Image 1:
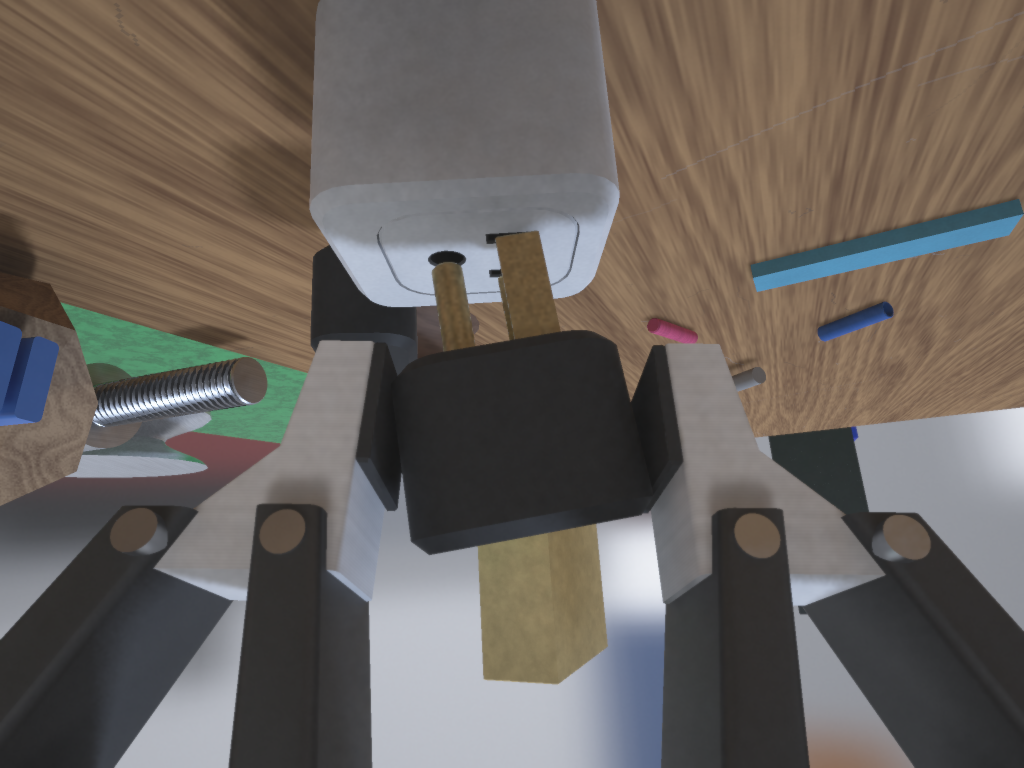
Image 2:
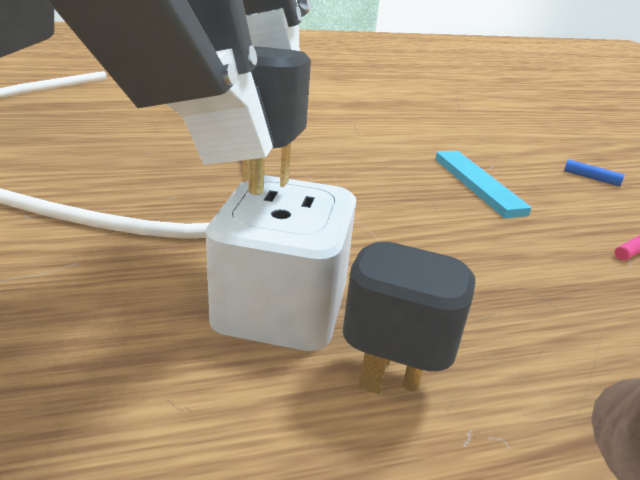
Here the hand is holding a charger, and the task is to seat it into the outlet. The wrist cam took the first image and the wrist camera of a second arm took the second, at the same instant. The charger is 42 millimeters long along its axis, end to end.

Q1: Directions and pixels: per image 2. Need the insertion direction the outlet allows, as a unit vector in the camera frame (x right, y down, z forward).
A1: [-0.08, 0.86, 0.51]
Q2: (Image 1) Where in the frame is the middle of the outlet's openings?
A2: (481, 257)
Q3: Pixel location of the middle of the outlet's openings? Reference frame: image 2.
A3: (285, 205)
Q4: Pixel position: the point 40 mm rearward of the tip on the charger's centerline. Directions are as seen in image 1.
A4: (532, 523)
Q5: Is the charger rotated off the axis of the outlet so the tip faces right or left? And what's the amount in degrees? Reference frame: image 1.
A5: left, 7°
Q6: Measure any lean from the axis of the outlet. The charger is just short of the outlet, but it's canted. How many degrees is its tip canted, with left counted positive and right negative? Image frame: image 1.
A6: +7°
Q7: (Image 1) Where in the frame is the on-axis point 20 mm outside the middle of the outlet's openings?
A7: (487, 369)
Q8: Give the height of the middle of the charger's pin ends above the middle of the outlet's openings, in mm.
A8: 5.0 mm
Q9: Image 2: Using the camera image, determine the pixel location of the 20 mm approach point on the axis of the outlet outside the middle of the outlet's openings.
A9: (288, 148)
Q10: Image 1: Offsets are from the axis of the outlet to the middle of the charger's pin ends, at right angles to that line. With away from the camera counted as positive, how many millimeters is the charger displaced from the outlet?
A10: -8.5 mm
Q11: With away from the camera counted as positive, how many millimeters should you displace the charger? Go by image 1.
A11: 8.5 mm
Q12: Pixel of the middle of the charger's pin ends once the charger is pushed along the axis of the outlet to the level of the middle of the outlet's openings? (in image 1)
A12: (482, 232)
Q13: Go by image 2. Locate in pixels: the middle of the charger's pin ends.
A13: (261, 187)
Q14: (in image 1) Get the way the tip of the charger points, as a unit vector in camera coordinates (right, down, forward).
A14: [-0.18, -0.95, 0.26]
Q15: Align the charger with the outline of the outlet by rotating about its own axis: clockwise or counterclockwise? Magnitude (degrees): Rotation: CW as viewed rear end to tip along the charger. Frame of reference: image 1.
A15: 0°
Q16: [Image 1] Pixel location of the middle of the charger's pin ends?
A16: (483, 261)
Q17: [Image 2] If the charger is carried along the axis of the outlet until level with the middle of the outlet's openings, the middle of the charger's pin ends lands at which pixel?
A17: (261, 200)
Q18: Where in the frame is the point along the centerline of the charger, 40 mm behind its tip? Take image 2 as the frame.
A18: (265, 57)
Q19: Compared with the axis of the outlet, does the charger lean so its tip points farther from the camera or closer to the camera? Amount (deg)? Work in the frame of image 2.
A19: closer, 7°
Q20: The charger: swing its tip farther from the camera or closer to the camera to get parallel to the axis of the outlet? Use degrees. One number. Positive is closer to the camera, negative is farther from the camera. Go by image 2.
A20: -7
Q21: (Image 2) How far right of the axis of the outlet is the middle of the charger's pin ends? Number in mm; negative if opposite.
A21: -8.0
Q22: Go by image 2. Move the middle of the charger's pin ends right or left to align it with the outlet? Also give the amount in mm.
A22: right, 8.0 mm
